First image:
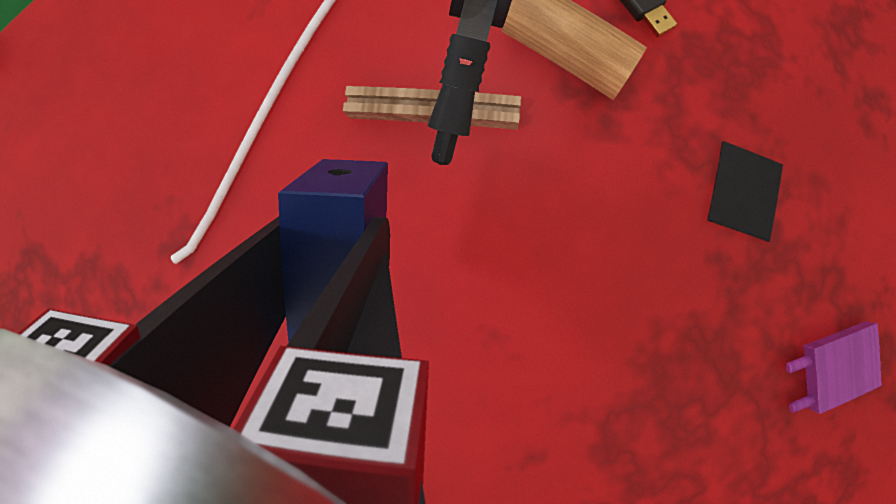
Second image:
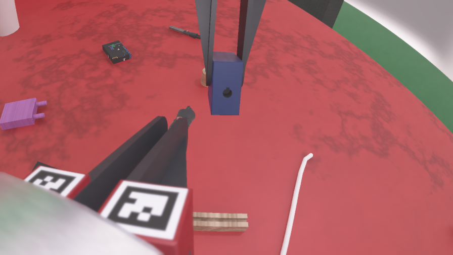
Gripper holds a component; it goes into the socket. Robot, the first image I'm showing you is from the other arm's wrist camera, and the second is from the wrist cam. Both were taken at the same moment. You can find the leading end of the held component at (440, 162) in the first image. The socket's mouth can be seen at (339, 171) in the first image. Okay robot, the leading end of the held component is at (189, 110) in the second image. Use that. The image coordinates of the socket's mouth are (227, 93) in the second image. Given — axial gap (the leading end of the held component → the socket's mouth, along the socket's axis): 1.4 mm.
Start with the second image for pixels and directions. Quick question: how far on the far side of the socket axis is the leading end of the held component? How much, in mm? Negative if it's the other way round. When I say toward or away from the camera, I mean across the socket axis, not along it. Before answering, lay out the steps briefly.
The second image: leading end at (189, 110), socket at (227, 93)
The first image: leading end at (440, 162), socket at (339, 171)
Let g be the gap along the axis, d the offset away from the second image's camera, and s the offset to the right in the second image
s ≈ -25.9 mm
In the second image it looks 1.1 mm out along the axis: 0.32 g + 0.92 d + 0.23 s = 1.1
In the first image it looks 2.6 mm out along the axis: 0.98 g + 0.22 d + 0.01 s = 2.6
Solving: g = 1.3 mm, d = 7.2 mm
So: 7.2

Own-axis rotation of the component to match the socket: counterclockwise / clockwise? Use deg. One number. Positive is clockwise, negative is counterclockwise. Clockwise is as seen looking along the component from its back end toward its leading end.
0

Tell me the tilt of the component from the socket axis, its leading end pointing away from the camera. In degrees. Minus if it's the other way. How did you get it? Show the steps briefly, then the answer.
Leading end at (189, 110)
10 mm back along its center line: (186, 115)
If it were straight, that would be at (188, 116)
The difference has a component of 1.3 px closer to the camera
At about 1.53 px/mm, that's 1.3 / 1.53 = 0.8 mm
Its back end leans asin(0.8 / 10) = 5° that way, so its leading end points farther from the camera
So: 5

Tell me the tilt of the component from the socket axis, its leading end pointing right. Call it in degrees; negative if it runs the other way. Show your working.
Leading end at (189, 110)
10 mm back along its center line: (186, 115)
If it were straight, that would be at (188, 116)
The difference has a component of 2.6 px left
At about 1.64 px/mm, that's 2.6 / 1.64 = 1.6 mm
Its back end leans asin(1.6 / 10) = 9° that way, so its leading end points right
So: 9
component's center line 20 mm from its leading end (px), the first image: (458, 88)
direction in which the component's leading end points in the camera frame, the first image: [-0.23, 0.88, 0.41]
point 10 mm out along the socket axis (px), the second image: (229, 98)
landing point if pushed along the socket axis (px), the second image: (189, 109)
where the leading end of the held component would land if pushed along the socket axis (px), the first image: (440, 167)
